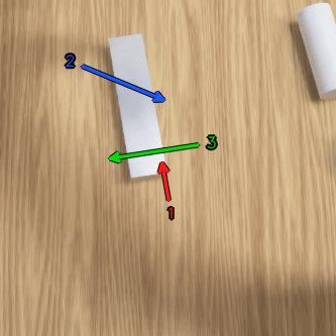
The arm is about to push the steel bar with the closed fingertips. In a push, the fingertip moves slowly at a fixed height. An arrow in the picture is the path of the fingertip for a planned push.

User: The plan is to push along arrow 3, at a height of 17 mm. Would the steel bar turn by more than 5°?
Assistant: Yes
